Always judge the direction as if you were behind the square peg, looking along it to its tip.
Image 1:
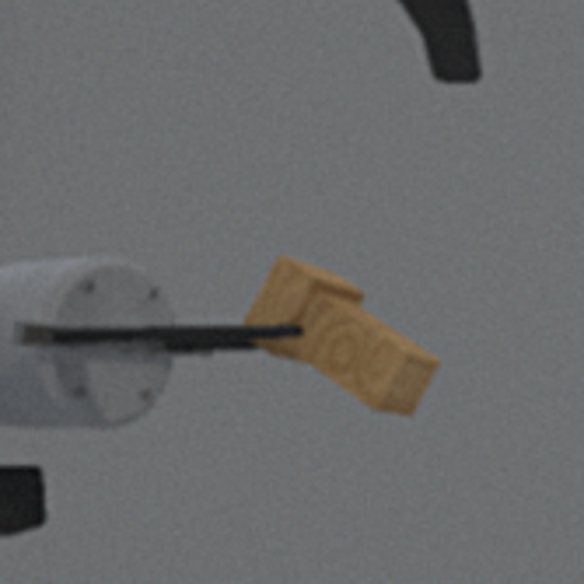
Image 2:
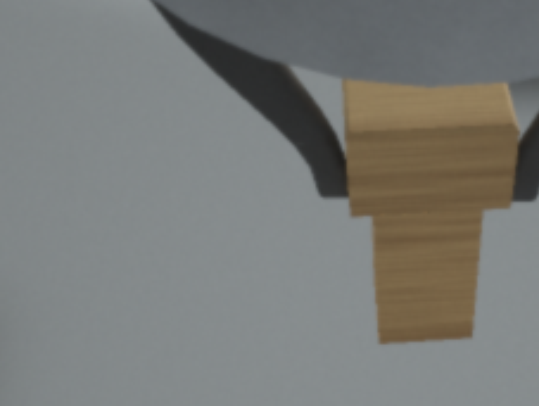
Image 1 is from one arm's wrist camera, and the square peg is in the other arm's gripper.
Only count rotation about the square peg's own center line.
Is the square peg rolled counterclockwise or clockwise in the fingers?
counterclockwise
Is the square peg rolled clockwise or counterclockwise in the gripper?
counterclockwise
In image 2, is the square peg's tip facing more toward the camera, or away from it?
away
